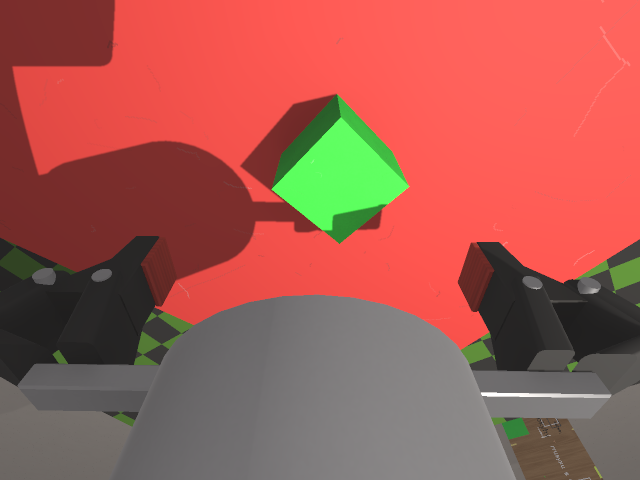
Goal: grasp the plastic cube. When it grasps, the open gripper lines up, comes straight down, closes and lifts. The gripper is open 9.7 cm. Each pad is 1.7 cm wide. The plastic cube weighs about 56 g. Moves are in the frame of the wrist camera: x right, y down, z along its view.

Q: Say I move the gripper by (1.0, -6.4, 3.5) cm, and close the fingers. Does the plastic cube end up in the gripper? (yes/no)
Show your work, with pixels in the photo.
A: Open fingertips: (229, 107) and (451, 111)
Their height above the table: 1.1 cm
Way in: clear.
The fingers overlap it by 2.9 cm from their tips.
They meet a corner or a slope.
That's too steep for friction to hold.
Answer: no

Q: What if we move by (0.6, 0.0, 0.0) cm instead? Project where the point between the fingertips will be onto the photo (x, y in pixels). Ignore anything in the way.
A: (337, 260)

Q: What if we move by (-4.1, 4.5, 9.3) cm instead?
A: (251, 325)

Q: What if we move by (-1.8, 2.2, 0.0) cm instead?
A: (262, 325)
